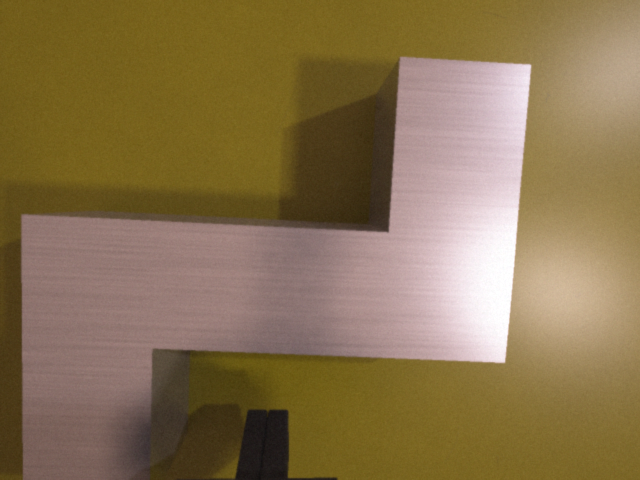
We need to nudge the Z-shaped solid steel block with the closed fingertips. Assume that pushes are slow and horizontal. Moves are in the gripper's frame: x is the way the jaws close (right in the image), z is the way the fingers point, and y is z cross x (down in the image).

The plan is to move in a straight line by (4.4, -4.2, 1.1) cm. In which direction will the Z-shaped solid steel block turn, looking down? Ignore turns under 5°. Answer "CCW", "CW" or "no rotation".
CCW

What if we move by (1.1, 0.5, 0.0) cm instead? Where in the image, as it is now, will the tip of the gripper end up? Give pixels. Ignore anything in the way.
(311, 446)
